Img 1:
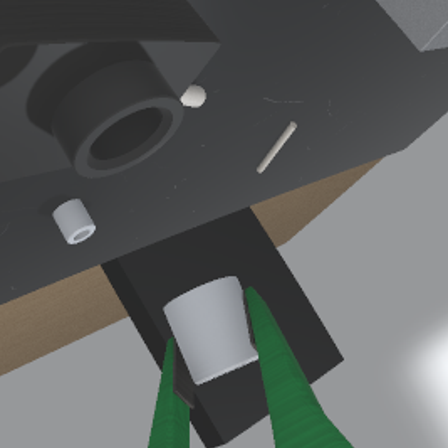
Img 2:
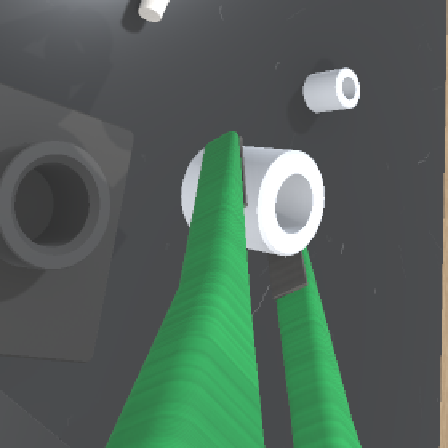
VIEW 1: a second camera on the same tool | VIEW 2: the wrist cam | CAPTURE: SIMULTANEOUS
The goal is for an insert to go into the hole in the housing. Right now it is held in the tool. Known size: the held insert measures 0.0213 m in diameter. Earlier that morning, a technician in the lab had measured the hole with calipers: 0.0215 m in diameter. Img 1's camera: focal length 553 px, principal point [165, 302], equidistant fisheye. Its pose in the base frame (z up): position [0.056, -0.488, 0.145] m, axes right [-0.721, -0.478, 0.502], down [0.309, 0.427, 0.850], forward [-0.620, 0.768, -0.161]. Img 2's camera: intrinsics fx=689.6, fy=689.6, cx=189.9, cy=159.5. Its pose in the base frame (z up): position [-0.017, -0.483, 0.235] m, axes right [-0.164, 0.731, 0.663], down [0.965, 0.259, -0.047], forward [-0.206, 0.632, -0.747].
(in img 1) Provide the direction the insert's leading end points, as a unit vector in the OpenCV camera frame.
[-0.39, -0.91, 0.18]
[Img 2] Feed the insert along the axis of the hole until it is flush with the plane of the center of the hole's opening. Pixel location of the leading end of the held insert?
[109, 193]
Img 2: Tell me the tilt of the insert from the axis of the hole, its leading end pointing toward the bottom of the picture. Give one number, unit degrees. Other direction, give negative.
-7
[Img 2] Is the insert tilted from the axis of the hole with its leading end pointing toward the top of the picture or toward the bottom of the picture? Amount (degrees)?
up, 7°
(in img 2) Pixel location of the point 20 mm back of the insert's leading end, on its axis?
[287, 202]
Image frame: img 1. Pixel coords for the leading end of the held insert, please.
[200, 293]
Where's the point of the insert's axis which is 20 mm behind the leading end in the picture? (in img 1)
[230, 363]
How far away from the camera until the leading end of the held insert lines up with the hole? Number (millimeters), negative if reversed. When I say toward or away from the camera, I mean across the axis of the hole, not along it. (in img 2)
-16
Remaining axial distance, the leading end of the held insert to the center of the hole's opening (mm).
41 mm
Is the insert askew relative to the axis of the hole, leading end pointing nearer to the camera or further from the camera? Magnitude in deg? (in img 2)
nearer, 2°
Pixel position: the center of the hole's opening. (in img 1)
[130, 139]
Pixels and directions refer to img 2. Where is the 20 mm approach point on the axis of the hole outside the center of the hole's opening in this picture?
[102, 204]
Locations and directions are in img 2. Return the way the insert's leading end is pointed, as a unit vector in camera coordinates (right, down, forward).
[-0.69, -0.08, 0.72]
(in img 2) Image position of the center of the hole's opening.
[57, 204]
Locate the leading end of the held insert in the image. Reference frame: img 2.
[216, 191]
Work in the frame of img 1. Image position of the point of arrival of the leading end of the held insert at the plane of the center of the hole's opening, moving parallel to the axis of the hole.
[124, 169]
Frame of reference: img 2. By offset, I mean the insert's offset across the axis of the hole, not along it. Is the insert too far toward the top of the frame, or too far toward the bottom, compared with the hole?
Too far toward the top
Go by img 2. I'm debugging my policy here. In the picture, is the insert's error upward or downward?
Upward
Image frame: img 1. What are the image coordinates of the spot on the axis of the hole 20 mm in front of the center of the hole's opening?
[169, 201]
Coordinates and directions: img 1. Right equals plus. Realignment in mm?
6 mm
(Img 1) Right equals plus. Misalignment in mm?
-6 mm
